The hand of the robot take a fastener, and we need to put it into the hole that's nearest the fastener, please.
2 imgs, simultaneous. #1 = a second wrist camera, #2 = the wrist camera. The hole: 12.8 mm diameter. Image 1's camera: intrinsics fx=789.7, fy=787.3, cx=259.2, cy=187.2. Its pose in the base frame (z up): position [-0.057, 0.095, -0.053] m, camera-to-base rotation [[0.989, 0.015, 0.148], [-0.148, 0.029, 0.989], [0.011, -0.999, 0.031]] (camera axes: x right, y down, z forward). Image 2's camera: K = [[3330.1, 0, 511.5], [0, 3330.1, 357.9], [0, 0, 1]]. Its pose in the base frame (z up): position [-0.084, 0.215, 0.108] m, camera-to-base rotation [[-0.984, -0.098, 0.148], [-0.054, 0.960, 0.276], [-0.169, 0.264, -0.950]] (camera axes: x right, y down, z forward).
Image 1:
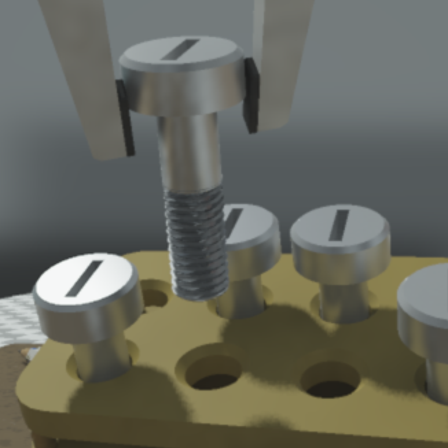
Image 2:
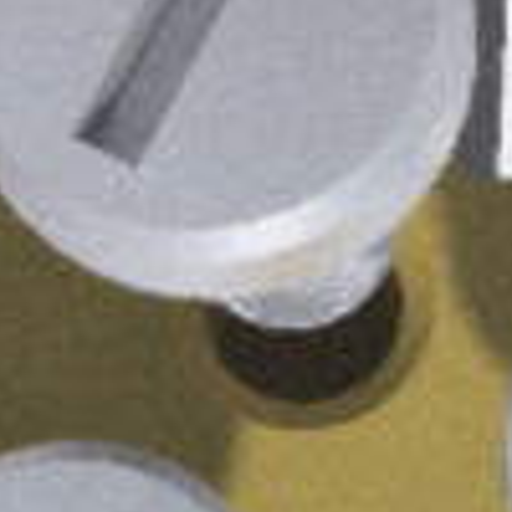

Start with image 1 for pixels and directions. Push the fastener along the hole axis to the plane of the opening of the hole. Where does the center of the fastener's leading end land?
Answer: (213, 366)
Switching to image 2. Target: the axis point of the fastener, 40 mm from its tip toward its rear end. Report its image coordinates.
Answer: (220, 51)
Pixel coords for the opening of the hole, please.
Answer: (301, 297)
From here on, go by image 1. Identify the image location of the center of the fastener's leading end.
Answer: (201, 288)
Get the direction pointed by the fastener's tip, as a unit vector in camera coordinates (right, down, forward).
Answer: [0.04, 0.91, 0.41]
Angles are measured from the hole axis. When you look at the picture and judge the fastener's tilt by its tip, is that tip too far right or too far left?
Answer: The tip is too far left.
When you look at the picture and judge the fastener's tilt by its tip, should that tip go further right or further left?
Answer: The tip should go further right.
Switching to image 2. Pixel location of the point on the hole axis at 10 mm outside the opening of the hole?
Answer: (298, 267)
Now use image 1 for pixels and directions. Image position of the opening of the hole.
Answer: (212, 365)
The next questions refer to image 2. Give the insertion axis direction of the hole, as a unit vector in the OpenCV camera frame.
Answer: [-0.04, 0.16, 0.99]
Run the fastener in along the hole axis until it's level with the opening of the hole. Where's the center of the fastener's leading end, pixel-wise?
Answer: (299, 291)
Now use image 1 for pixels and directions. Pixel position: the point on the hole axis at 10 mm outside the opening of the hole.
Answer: (206, 327)
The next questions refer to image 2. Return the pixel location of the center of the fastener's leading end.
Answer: (292, 227)
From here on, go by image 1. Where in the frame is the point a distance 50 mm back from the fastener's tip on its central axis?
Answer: (181, 53)
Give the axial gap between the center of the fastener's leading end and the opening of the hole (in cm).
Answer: 2.03 cm
